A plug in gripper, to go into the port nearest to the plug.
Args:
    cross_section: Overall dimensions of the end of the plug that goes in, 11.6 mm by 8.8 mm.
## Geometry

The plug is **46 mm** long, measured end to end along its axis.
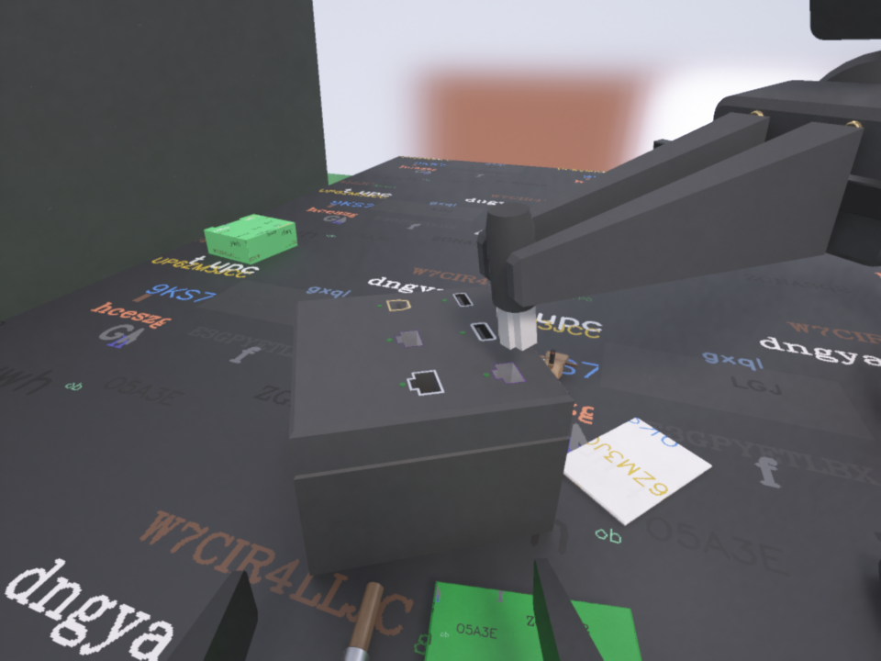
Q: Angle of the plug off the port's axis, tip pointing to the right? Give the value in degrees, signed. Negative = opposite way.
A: 9

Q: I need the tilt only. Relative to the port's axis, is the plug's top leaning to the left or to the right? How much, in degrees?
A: Left, 9°

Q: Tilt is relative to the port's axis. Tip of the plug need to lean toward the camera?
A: Yes

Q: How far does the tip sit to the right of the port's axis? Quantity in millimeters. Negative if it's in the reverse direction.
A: 1.6

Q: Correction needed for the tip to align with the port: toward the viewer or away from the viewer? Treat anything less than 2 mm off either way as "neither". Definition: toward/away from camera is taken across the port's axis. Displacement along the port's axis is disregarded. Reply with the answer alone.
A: neither

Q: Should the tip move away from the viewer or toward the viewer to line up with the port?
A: Toward

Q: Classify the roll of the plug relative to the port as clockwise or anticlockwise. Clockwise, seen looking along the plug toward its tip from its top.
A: Anticlockwise

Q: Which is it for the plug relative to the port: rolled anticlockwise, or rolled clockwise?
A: Anticlockwise

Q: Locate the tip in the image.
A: (517, 340)

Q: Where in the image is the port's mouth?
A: (509, 372)

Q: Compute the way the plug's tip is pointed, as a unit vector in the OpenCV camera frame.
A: [0.15, 0.83, 0.53]

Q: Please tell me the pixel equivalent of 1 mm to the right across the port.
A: 2.9

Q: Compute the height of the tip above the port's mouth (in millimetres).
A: 12.4 mm

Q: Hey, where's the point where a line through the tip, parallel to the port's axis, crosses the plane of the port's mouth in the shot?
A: (514, 371)

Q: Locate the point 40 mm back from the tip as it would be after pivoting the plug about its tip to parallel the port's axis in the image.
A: (530, 224)

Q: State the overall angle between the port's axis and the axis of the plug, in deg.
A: 10°
